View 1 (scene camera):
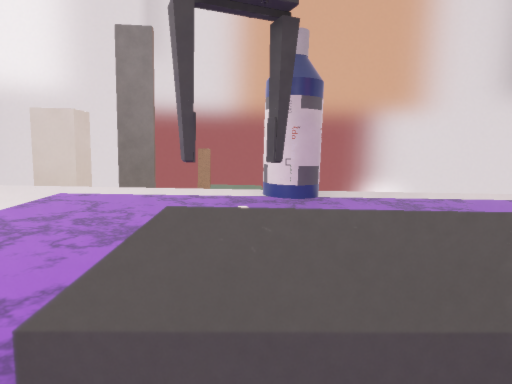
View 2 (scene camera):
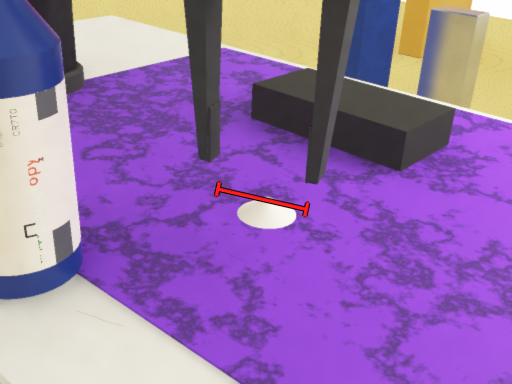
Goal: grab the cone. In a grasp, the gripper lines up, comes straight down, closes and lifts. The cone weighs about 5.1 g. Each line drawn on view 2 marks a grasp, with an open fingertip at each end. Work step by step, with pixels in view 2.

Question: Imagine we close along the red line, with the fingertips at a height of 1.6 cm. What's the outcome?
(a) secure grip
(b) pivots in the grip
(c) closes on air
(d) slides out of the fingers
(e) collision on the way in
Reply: Open fingertips: [217, 189] and [306, 209]
Way in: clear.
Between the pads: nothing. They close 0.6 cm short of it.
Answer: c
